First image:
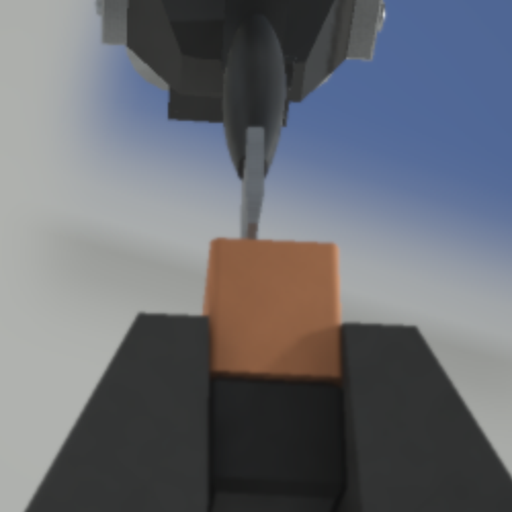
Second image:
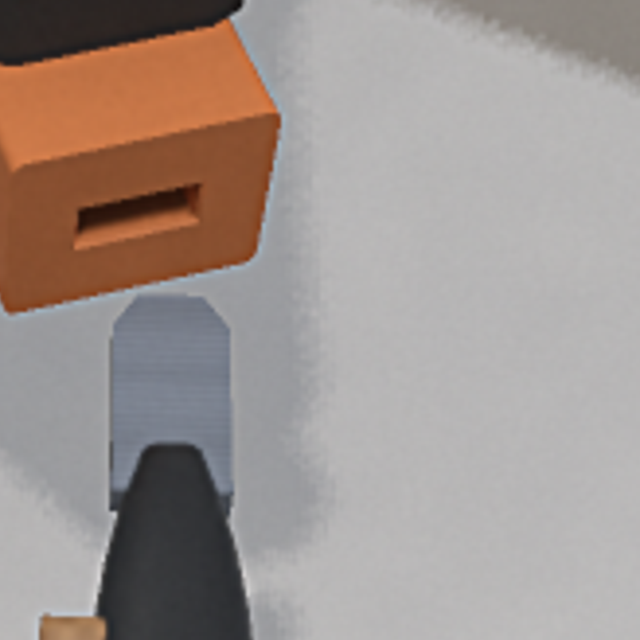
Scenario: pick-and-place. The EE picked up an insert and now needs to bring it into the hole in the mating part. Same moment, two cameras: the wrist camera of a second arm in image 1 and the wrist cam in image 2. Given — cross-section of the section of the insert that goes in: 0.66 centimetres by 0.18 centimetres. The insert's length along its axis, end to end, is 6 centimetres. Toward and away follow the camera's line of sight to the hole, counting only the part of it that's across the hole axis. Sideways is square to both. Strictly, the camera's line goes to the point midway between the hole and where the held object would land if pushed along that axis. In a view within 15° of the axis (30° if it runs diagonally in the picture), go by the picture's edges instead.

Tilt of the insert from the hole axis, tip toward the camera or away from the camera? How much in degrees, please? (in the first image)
Toward, 20°
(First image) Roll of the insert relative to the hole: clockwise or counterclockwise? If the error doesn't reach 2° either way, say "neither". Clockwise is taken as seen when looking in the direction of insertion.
neither
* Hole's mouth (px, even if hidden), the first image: (265,288)
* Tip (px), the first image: (251,238)
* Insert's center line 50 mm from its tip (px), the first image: (255,10)
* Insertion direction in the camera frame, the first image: [-0.07, 0.87, -0.48]
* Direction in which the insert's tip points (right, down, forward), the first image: [-0.10, 0.66, -0.75]
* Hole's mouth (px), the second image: (138,216)
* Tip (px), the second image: (169,301)
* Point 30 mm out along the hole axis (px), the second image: (325,611)
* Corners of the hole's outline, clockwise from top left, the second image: (79,211), (202,185), (196,220), (76,246)
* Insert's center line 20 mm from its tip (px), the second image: (171,567)
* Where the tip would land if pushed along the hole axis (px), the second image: (138,233)
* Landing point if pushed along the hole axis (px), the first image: (251,287)
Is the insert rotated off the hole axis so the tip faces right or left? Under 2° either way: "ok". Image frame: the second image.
Right
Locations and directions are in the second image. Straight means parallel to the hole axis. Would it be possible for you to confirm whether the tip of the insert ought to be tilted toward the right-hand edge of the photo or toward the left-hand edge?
It ought to be tilted toward the left-hand edge.
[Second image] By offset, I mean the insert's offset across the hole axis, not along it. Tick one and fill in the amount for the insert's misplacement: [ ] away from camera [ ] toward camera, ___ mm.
Away from camera, 1.3 mm
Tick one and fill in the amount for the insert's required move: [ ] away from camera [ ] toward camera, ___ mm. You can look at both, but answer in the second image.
Toward camera, 1.3 mm
